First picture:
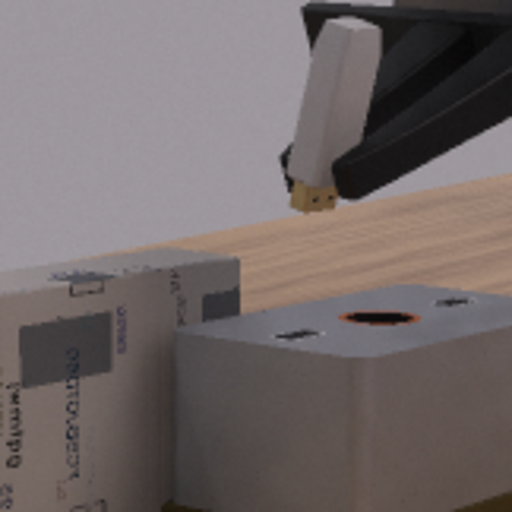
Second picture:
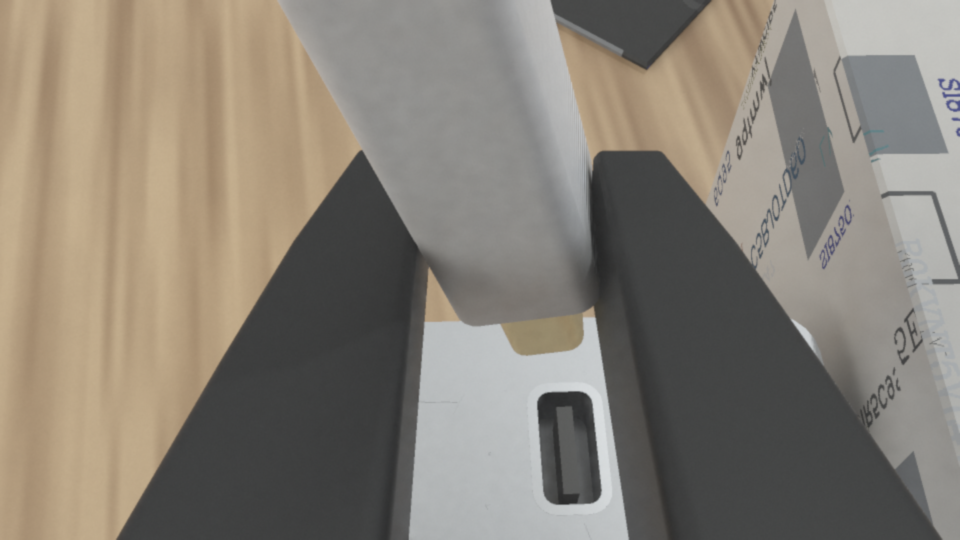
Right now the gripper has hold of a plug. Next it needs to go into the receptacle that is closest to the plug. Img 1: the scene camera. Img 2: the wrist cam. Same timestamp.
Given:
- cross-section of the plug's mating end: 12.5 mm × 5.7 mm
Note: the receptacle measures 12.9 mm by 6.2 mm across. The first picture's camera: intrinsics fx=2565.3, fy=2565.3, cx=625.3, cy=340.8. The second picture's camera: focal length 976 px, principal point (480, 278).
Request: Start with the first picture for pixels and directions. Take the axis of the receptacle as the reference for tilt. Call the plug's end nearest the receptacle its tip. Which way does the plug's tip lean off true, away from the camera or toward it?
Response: Away

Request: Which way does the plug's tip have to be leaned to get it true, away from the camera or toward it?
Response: Toward

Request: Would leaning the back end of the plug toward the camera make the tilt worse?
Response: Yes

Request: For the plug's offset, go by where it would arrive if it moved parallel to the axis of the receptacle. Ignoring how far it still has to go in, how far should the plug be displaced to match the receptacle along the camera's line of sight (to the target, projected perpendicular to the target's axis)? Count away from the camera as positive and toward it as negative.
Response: +3.2 mm

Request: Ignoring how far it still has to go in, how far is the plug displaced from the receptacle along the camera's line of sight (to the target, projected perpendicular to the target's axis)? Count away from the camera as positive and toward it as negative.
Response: -3.2 mm

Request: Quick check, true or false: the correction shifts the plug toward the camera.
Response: False

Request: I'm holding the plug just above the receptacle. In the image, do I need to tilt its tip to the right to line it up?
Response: Yes

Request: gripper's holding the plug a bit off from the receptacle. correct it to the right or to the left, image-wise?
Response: to the left

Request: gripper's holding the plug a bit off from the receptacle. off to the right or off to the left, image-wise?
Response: to the right

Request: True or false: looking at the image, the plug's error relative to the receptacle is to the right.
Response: True
